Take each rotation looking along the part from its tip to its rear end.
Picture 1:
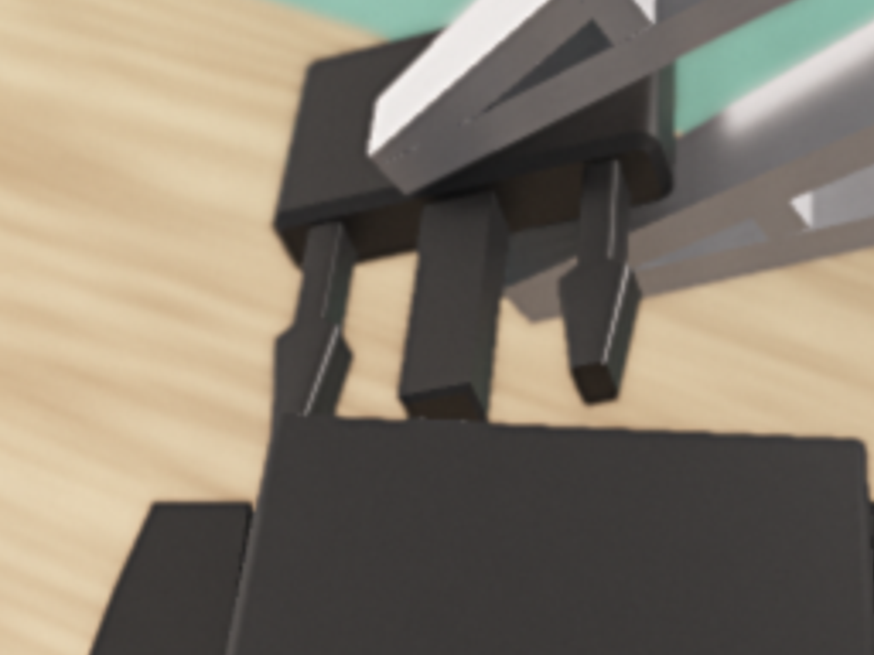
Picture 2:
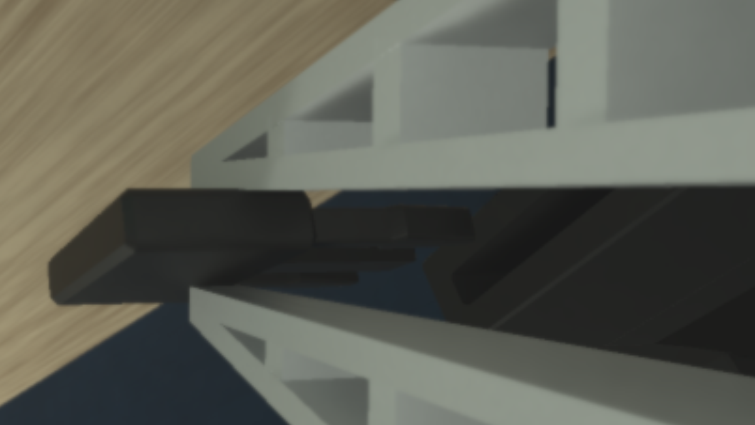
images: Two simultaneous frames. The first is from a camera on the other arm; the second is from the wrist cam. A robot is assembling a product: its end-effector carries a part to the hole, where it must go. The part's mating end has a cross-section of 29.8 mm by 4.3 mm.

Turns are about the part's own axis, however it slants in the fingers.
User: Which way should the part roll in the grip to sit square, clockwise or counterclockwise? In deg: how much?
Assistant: Counterclockwise, 17.6°

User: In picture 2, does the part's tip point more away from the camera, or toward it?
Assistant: Away

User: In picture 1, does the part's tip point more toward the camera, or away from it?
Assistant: Toward

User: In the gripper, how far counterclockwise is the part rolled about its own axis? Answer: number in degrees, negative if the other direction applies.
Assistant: -17.6
